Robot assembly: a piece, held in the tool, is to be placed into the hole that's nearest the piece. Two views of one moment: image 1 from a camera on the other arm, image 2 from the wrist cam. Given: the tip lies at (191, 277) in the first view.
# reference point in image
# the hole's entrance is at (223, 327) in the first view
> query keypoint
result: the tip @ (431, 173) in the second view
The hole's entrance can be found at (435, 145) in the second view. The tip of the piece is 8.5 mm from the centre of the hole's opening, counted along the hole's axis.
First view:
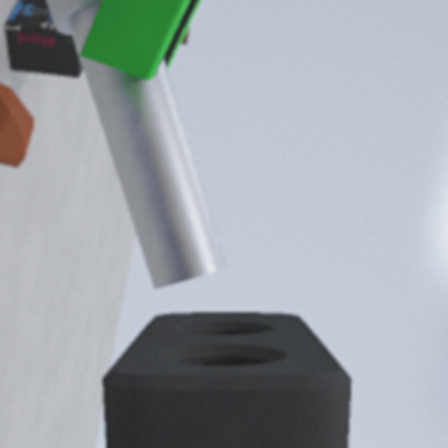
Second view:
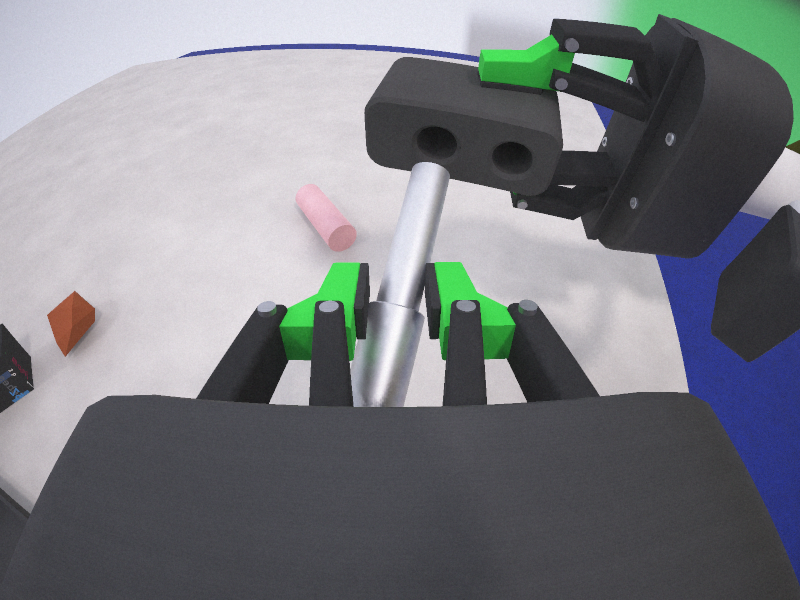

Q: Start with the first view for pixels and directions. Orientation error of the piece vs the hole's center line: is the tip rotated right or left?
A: Right
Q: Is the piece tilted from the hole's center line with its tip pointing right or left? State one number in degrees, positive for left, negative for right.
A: -17
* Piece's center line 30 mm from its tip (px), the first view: (137, 106)
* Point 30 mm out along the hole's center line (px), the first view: (223, 147)
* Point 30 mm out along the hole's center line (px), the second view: (416, 206)
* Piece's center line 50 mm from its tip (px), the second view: (394, 319)
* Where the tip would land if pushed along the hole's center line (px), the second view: (435, 158)
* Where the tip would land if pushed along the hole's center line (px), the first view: (191, 328)
